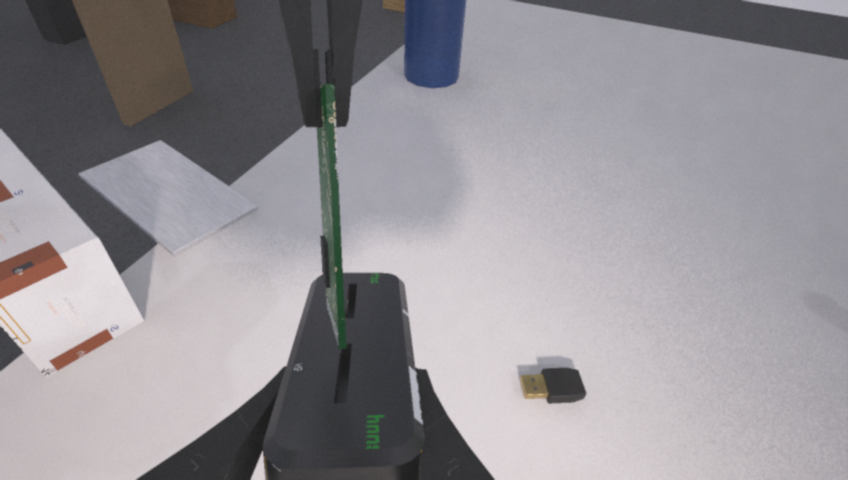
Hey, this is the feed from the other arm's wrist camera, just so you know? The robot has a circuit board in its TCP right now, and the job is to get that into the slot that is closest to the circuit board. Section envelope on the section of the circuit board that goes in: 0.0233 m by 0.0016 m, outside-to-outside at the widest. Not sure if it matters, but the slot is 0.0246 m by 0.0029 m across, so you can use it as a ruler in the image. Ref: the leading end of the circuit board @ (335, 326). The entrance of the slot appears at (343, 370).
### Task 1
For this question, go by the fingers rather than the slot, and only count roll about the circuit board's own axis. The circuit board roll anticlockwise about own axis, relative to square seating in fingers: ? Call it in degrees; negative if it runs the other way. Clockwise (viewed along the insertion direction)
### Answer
0
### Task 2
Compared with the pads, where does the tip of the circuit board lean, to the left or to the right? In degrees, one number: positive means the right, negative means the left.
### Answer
0
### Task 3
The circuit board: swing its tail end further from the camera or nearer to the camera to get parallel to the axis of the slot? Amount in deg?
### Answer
4° nearer
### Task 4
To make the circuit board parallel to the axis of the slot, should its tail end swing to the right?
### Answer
Yes
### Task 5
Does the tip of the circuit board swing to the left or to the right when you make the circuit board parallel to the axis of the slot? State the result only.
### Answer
Left
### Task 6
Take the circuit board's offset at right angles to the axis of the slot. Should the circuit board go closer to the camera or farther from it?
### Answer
Closer
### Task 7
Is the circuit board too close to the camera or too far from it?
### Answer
Too far
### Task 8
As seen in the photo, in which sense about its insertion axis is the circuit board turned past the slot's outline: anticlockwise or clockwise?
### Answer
anticlockwise
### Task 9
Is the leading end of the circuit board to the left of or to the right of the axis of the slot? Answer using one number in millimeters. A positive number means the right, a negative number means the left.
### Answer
-2
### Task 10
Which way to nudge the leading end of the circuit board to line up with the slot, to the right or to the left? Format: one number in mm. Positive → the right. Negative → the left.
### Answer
2
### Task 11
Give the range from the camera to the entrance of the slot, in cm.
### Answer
12.4 cm
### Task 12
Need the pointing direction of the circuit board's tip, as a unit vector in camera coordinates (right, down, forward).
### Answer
[0.00, 0.96, 0.28]
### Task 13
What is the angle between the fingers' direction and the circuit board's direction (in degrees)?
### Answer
0
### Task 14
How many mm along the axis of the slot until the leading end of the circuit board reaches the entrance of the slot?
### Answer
11 mm
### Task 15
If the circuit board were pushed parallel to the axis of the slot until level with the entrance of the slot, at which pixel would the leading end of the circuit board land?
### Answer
(336, 367)
